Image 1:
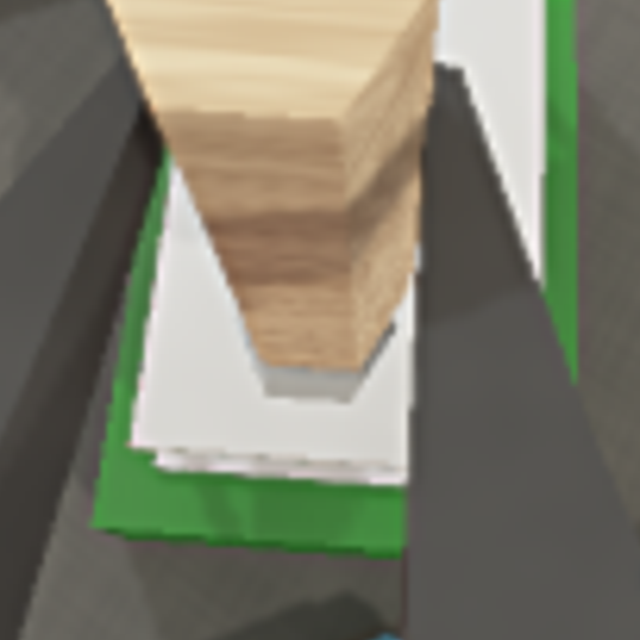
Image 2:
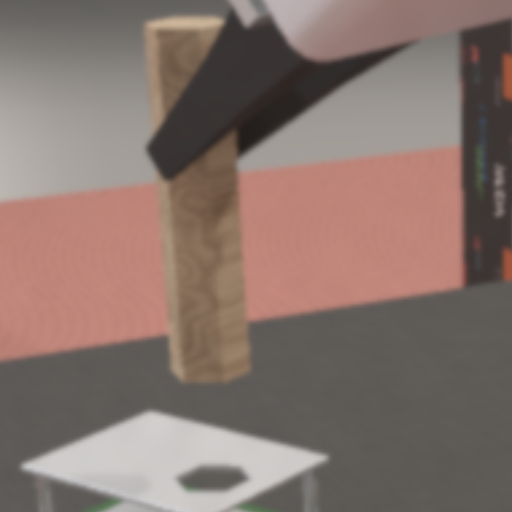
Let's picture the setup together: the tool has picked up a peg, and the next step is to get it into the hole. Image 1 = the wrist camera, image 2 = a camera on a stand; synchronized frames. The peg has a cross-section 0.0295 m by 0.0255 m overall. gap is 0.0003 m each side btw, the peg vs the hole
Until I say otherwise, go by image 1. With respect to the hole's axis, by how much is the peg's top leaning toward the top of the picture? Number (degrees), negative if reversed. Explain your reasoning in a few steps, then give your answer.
Tip at [317, 280]
50 mm back along its center line: [304, 197]
If it were straight, that would be at [304, 197]
The difference has a component of 0.0 px toward the bottom of the picture
At about 7.98 px/mm, that's 0.0 / 7.98 = 0.0 mm
Its top leans asin(0.0 / 50) = 0° that way
=> 0

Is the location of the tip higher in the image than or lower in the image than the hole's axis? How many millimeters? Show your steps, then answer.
Tip at [317, 280], hole at [315, 322]
Gap along the axis ≈ 42.4 mm
Pushed straight in, it lands at [325, 329]
Its miss has a component of 7.0 px toward the bottom of the picture
Scale that way ≈ 5.83 px/mm
Offset = 7.0 / 5.83 = 1.2 mm
=> 1.2 mm lower
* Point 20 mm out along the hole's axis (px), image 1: [311, 300]
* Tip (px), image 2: [211, 370]
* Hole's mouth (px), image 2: [213, 478]
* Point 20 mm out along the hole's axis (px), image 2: [209, 428]
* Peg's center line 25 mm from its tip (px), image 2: [206, 305]
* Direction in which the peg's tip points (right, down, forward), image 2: [0.02, 0.92, 0.40]
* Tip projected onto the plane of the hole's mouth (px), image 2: [218, 477]

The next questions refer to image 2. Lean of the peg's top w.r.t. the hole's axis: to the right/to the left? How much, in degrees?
0 deg
